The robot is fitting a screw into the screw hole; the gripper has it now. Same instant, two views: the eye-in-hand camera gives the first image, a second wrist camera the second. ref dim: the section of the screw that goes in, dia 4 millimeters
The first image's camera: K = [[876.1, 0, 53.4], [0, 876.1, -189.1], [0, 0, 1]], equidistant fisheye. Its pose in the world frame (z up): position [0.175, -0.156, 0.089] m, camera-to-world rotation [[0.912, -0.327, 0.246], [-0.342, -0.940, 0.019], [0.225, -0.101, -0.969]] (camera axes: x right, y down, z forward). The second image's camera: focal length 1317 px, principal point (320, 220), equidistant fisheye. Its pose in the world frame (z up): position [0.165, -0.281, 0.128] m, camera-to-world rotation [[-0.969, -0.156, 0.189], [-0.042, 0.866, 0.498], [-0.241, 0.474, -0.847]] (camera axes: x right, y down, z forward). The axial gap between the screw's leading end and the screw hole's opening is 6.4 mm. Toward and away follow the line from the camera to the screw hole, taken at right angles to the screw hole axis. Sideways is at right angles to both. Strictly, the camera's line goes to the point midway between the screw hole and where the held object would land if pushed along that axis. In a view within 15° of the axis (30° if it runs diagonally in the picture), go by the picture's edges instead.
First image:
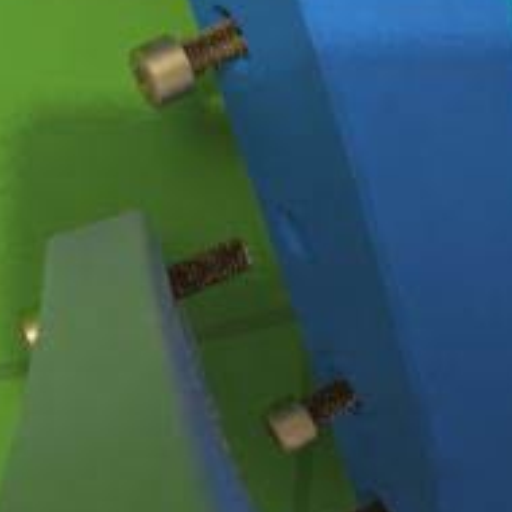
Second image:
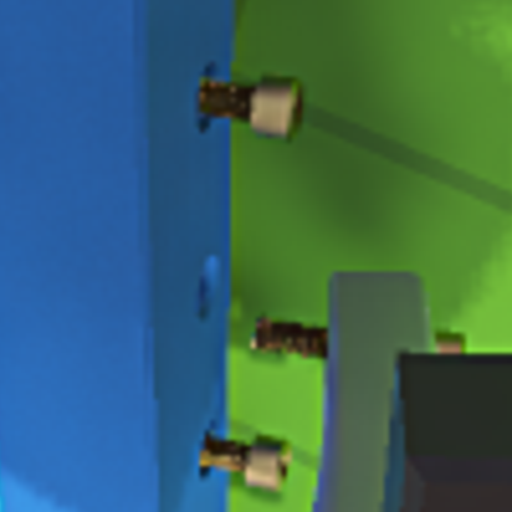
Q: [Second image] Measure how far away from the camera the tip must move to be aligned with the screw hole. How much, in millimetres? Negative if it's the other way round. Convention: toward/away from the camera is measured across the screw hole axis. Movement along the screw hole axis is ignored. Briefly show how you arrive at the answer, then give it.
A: The second image: tip at (257, 333), screw hole at (207, 288)
The first image: tip at (244, 252), screw hole at (295, 236)
Let g be the gap along the axis, d the offset away from the second image's camera, and s the offset downward in the second image
s ≈ 3.8 mm
In the second image it looks 6.1 mm out along the axis: 0.96 g + 0.26 d = 6.1
In the first image it looks -1.1 mm across the axis (down is positive): -0.92 d - 0.39 s = -1.1
Solving: g = 6.5 mm, d = -0.4 mm
Final answer: 0.4

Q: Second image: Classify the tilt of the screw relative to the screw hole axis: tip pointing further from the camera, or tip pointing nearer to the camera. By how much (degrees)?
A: 4 deg nearer

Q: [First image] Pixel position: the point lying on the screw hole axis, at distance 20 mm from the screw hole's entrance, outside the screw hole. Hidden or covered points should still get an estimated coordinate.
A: (118, 326)

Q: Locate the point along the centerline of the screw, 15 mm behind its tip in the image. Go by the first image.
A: (98, 314)

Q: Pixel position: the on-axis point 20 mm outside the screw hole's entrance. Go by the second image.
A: (387, 320)

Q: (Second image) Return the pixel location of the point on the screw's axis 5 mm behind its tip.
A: (303, 339)

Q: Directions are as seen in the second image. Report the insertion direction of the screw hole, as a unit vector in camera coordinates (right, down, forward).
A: [-0.97, -0.16, 0.19]

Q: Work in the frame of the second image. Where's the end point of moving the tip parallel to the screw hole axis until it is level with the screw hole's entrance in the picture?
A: (200, 322)

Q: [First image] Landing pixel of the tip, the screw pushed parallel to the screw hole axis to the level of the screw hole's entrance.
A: (300, 222)

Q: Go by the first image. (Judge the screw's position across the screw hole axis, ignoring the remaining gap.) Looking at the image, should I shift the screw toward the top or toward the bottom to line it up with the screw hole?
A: Shift it toward the bottom of the image.

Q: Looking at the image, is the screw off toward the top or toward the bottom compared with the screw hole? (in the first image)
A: It's off toward the top of the image.
